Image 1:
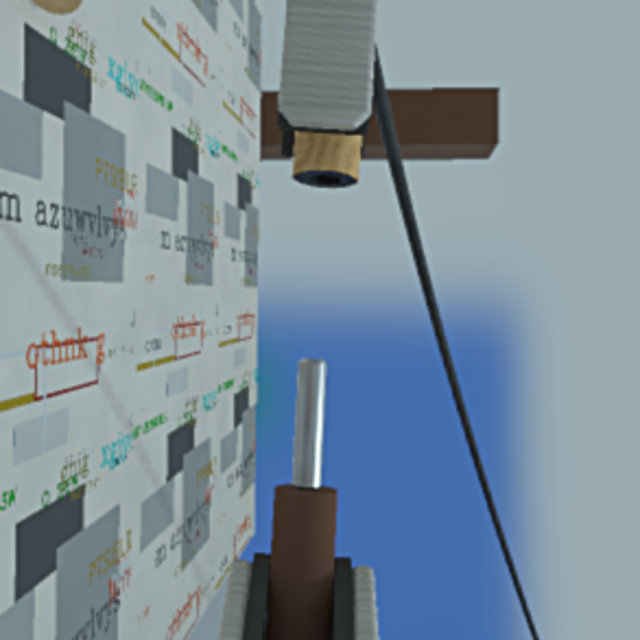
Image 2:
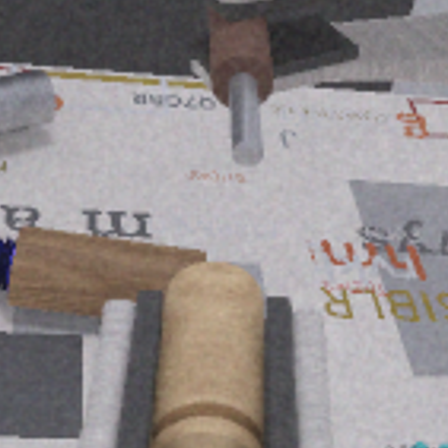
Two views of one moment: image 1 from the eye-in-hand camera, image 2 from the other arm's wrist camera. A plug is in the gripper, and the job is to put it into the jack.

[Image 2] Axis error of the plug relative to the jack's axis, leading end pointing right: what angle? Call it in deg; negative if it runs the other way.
3
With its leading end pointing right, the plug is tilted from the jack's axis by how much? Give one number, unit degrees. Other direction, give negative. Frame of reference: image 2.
3
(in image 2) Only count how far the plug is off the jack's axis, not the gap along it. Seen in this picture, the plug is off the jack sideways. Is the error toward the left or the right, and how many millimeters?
Toward the right, 3 mm
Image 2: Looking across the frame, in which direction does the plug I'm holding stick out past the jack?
To the right.
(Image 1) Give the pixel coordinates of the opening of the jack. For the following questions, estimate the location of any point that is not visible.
(325, 179)
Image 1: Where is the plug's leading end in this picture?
(312, 358)
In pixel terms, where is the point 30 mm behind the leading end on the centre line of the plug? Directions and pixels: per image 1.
(301, 578)
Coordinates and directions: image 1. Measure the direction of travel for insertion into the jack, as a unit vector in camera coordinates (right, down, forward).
[0.07, -0.99, 0.15]
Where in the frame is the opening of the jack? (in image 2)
(214, 300)
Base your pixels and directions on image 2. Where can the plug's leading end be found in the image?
(248, 157)
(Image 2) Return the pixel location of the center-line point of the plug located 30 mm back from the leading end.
(238, 41)
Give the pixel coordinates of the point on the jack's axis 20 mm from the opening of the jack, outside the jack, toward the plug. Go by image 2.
(219, 188)
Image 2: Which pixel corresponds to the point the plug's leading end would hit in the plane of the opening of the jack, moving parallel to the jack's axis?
(246, 302)
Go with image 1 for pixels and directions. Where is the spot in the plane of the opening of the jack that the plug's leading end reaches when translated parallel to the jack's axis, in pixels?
(325, 173)
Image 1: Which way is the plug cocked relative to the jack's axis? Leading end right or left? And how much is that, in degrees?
left, 1°
